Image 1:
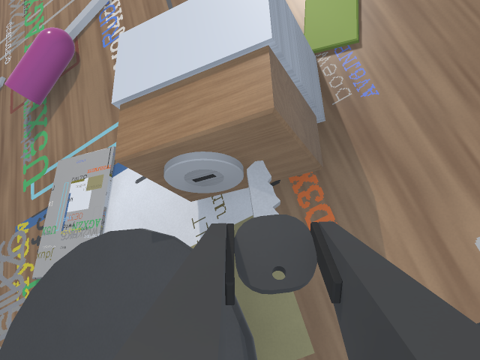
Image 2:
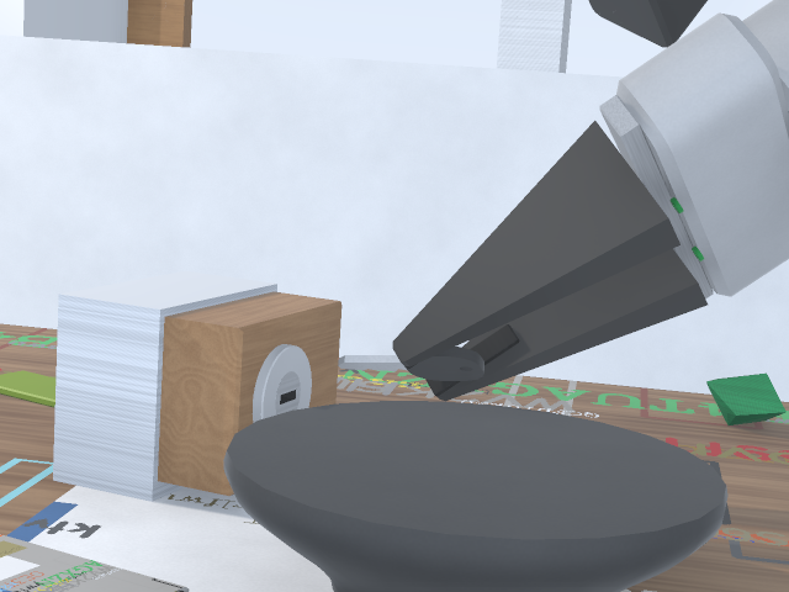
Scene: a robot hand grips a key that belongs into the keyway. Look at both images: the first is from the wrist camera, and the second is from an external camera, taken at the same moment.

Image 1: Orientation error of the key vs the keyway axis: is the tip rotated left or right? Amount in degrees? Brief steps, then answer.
Tip at (258, 162)
30 mm back along its center line: (273, 244)
If it were straight, that would be at (264, 250)
The difference has a component of 7.3 px right
At about 3.34 px/mm, that's 7.3 / 3.34 = 2.2 mm
Its back end leans asin(2.2 / 30) = 4° that way, so its tip points left
So: left, 4 deg
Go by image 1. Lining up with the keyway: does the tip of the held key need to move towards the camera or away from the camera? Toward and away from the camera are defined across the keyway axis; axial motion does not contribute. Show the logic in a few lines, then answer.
Image 1: tip at (258, 162), keyway at (204, 178)
Image 2: tip at (339, 363), keyway at (288, 397)
Let g be the gap along the axis, d the offset away from image 1's camera, and s the offset to the right in image 1
s ≈ 19.6 mm
In image 1 it looks -5.0 mm out along the axis: 0.91 g + 0.42 d - 0.03 s = -5.0
In image 2 it looks -12.7 mm across the axis (down is positive): 0.97 d + 0.24 s = -12.7
Solving: g = 3.4 mm, d = -17.9 mm
So: away
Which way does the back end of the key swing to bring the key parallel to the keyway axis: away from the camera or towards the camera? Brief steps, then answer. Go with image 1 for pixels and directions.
If it were straight, the key would be seen about 63° from end-on
It's seen about 54° from end-on
Its back end leans 63 - 54 = 9° towards the camera, so its tip points away from the camera
So: away
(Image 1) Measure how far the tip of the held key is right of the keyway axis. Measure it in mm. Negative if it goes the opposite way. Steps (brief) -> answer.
Tip at (258, 162), keyway at (204, 178)
Gap along the axis ≈ 3.4 mm
Pushed straight in, it lands at (258, 154)
Its miss has a component of 54.8 px right
Scale that way ≈ 2.79 px/mm
Offset = 54.8 / 2.79 = 19.6 mm
So: 19.6
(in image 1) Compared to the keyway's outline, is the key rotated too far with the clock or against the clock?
with
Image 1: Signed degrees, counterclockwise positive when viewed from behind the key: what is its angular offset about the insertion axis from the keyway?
-28
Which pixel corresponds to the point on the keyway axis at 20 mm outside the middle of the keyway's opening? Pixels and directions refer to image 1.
(204, 228)
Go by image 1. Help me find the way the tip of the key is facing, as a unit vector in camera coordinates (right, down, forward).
[-0.11, -0.82, 0.57]
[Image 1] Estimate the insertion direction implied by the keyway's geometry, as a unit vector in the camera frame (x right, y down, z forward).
[-0.04, -0.91, 0.42]
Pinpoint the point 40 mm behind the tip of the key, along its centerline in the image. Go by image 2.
(468, 363)
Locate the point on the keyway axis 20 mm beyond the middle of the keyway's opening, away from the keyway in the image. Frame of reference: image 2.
(349, 407)
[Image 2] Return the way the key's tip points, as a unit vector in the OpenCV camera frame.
[-0.96, 0.01, 0.28]
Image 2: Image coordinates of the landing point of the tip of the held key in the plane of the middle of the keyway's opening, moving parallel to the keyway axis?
(329, 361)
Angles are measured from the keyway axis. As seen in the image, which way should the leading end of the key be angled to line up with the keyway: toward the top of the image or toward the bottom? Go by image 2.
top
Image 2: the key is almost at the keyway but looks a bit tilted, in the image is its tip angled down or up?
its tip is angled down.
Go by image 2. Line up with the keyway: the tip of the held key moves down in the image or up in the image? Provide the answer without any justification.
down
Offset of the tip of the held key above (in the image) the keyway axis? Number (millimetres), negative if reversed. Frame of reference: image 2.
12.3
